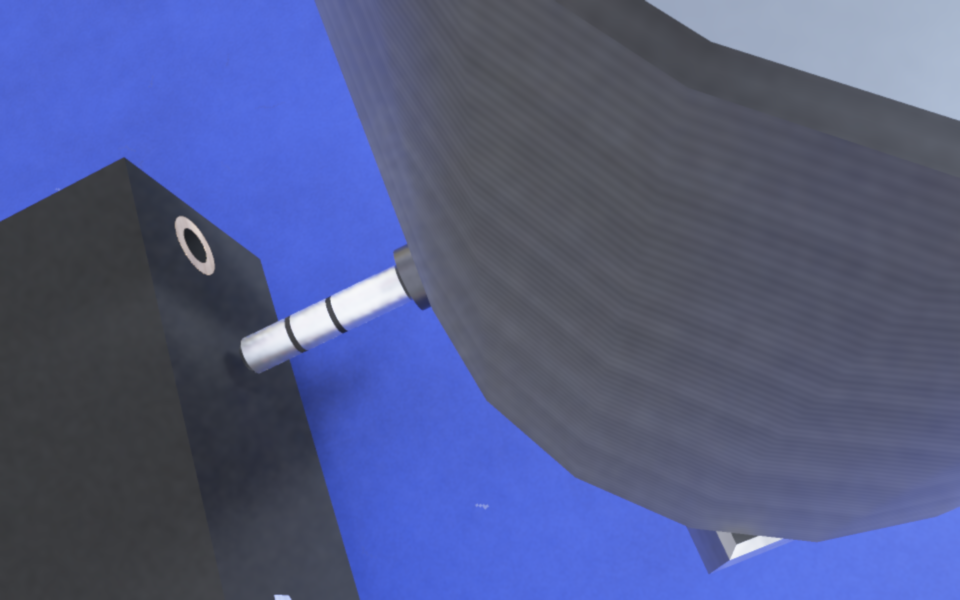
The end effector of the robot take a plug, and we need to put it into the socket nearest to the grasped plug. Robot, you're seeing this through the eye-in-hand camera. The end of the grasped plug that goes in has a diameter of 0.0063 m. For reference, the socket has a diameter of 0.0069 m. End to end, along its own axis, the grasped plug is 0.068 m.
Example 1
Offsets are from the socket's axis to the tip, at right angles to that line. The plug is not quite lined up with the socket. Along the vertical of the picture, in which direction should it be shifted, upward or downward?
Upward

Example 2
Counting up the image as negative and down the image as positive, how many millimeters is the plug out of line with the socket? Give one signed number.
+20.8 mm

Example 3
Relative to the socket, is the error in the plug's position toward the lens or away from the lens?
Toward the lens

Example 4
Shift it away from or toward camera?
Away
